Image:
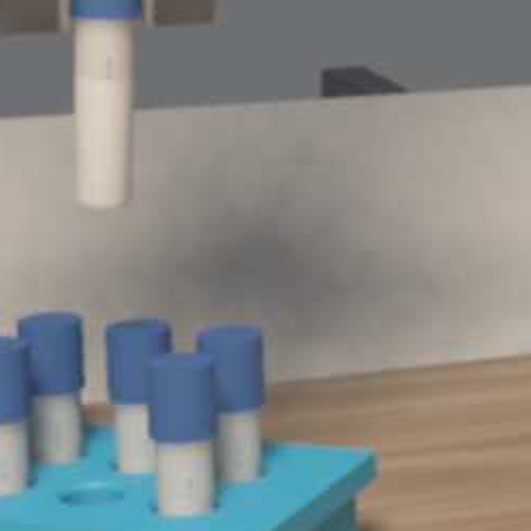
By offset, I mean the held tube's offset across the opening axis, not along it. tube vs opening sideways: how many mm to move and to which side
3.5 mm, left
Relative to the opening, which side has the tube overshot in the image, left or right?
Right
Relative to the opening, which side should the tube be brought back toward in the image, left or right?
Left
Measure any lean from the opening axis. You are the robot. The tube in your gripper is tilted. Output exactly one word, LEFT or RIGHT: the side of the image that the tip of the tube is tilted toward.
LEFT
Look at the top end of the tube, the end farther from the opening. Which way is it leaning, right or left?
Right
